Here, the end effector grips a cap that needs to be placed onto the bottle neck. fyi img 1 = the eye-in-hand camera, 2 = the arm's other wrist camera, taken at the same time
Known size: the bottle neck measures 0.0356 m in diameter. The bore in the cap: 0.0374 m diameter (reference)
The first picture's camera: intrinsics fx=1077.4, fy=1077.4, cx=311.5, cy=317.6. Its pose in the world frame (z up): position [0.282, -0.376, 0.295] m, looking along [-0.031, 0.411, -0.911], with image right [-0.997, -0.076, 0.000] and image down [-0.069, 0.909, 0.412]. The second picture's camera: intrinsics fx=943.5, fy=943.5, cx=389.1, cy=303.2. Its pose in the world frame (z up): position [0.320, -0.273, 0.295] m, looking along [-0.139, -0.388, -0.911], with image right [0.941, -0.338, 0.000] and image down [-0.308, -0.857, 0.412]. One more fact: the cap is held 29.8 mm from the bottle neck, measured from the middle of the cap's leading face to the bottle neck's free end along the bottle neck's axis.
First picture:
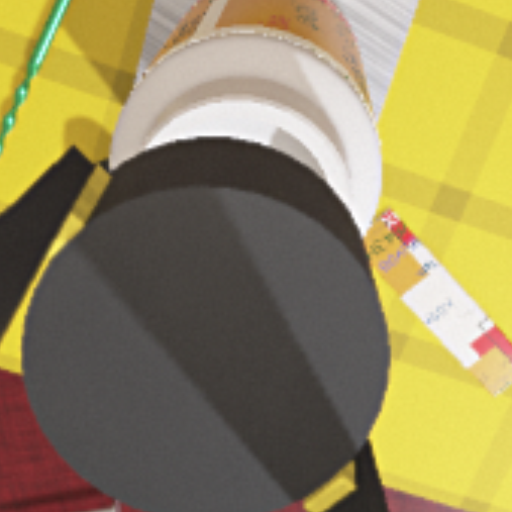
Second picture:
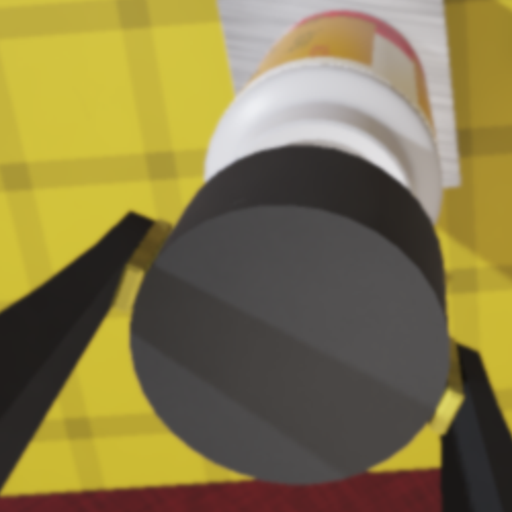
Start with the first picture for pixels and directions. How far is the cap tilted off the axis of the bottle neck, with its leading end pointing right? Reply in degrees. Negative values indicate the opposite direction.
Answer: -2
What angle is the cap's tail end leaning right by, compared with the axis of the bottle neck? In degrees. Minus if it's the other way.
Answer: 2
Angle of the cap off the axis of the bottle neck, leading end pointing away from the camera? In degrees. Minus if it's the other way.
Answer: 2
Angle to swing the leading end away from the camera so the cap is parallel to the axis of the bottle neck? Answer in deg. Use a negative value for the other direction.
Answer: -2
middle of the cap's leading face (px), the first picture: (215, 289)
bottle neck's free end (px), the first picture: (239, 209)
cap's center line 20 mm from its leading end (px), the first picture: (208, 351)
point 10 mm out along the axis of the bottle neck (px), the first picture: (235, 231)
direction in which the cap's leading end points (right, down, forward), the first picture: [-0.04, -0.38, 0.92]
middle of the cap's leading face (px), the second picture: (308, 275)
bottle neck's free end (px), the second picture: (317, 218)
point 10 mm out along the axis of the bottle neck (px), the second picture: (313, 238)
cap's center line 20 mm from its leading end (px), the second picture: (292, 341)
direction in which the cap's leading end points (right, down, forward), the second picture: [0.02, -0.46, 0.89]
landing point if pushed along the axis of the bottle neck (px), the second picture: (321, 211)
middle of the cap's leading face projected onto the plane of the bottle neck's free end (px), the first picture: (231, 215)
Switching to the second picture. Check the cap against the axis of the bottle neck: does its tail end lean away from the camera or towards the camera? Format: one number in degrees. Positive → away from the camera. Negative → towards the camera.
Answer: 3
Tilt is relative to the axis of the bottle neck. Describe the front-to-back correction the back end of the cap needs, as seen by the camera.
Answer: Leaning toward the camera
